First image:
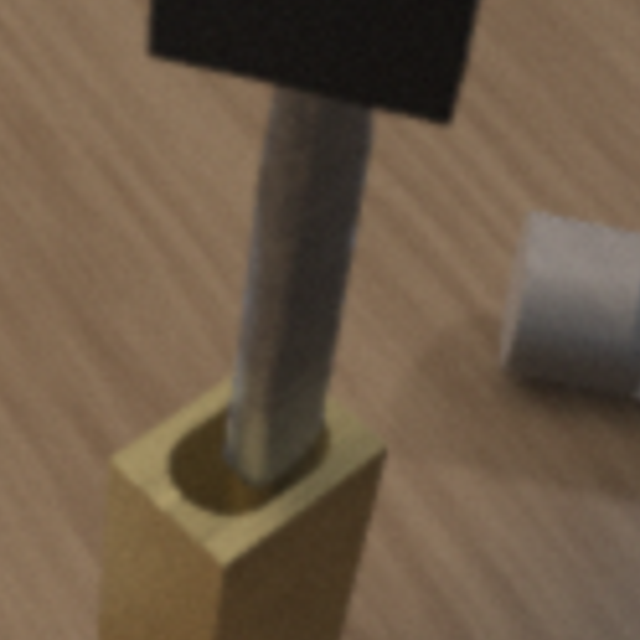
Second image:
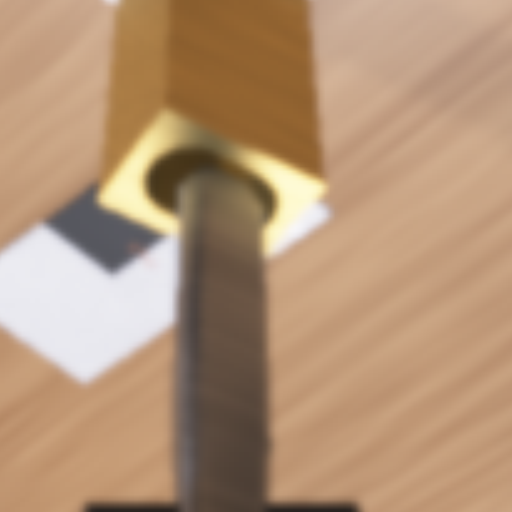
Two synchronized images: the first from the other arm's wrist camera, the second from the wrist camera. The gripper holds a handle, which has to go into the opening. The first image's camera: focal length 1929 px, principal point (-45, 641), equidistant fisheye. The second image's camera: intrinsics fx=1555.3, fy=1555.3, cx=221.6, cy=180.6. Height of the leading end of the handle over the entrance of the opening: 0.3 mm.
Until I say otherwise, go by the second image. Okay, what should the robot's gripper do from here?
It's lined up and straight, so slide it straight in.
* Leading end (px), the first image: (269, 465)
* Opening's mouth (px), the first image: (250, 451)
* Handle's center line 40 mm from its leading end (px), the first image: (319, 135)
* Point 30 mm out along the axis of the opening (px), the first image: (284, 217)
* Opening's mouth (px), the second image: (211, 193)
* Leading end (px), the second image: (221, 181)
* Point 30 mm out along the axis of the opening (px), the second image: (210, 387)
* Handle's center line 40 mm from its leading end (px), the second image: (221, 454)
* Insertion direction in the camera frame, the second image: [0.00, -0.63, 0.77]
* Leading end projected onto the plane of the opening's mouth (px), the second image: (221, 179)
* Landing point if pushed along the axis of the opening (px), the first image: (269, 467)

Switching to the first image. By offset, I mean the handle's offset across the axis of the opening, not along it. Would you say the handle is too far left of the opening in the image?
No

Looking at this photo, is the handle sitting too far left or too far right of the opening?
It's sitting too far right.
